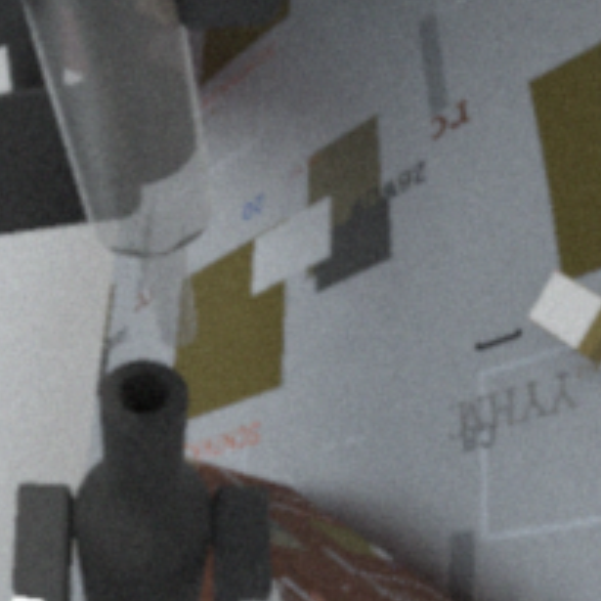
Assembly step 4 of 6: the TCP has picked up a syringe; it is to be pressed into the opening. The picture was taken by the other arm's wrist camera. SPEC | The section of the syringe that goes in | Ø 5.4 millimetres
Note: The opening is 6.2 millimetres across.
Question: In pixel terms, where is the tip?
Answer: [177, 331]
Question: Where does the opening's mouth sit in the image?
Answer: [144, 393]
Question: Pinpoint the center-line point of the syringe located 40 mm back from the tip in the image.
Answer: [107, 22]
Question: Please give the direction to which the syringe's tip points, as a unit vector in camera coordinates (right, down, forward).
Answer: [0.18, 0.56, 0.81]
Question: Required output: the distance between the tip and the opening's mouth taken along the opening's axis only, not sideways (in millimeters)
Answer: 7 mm
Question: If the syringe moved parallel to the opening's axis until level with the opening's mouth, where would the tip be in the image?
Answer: [175, 371]
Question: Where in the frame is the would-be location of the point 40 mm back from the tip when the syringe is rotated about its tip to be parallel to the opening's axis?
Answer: [193, 12]
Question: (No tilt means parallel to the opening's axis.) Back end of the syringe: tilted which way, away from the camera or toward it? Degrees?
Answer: Toward the camera, 1.5°
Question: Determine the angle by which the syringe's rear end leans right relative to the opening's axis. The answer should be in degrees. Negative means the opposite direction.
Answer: -9.9
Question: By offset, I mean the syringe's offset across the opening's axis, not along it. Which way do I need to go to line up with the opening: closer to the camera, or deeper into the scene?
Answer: Closer to the camera.
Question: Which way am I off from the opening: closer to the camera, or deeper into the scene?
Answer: Deeper into the scene.
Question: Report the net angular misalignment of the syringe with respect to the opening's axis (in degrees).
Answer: 10.0°
